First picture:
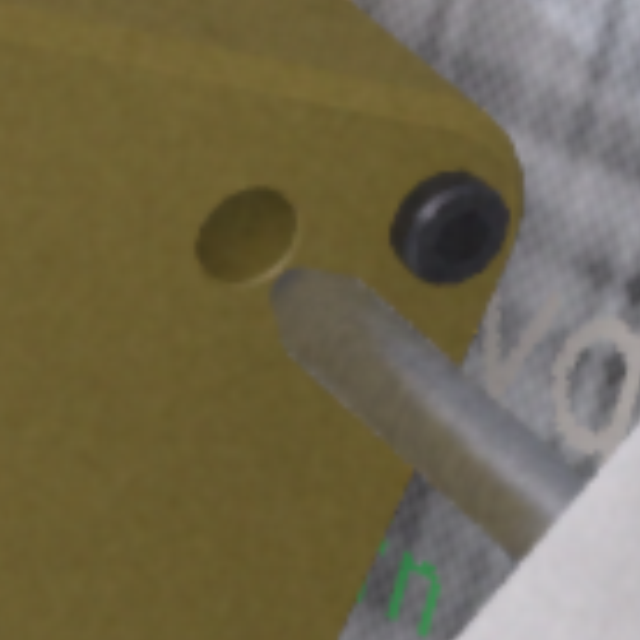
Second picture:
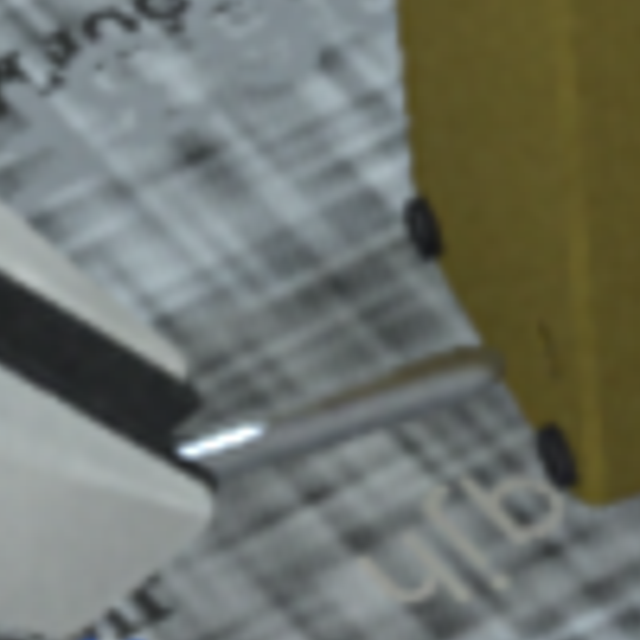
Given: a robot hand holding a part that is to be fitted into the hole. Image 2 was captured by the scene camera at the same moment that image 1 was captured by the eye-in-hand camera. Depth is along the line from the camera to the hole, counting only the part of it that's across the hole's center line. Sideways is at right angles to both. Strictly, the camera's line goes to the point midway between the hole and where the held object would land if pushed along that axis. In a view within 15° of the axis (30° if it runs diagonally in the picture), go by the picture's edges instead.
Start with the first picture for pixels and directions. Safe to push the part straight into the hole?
Yes. It's lined up and straight, so push it straight in.
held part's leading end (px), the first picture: [294, 289]
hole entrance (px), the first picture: [249, 238]
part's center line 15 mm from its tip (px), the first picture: [493, 468]
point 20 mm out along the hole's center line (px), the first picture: [515, 475]
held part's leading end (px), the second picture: [501, 361]
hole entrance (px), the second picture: [547, 350]
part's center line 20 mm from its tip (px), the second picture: [253, 441]
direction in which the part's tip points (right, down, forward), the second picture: [0.90, -0.30, 0.30]
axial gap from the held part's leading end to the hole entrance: 3.6 mm
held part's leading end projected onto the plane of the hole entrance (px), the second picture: [544, 347]
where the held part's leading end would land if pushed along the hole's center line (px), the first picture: [249, 249]
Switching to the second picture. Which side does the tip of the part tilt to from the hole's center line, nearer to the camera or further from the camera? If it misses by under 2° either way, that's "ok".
ok
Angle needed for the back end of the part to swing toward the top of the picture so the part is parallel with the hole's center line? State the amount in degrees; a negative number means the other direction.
0.0
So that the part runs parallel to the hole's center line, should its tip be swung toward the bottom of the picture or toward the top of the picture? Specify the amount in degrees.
0.0°
